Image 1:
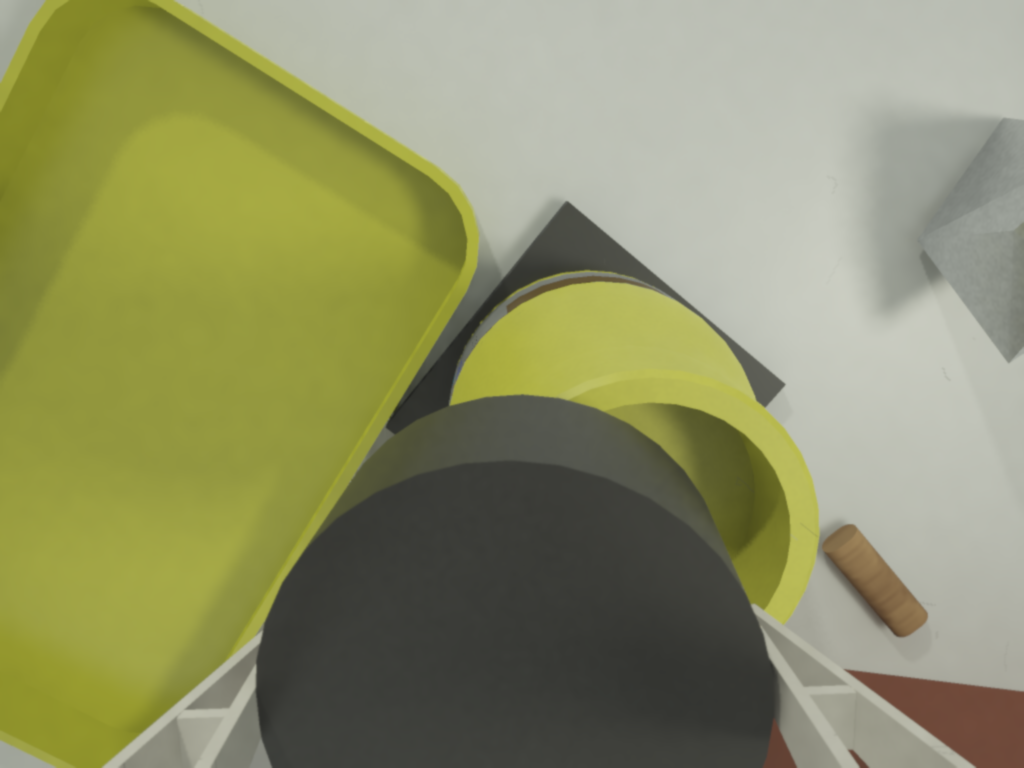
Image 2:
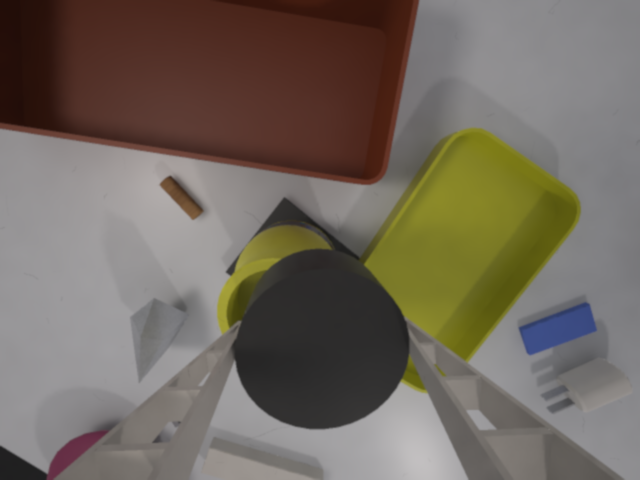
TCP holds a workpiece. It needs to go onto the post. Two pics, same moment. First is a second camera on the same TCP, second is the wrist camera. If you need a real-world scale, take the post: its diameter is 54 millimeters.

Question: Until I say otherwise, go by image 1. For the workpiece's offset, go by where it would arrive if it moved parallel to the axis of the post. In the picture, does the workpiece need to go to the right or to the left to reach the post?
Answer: It needs to go to the right.

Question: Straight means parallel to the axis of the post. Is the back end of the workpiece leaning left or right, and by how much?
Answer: Left, 5°
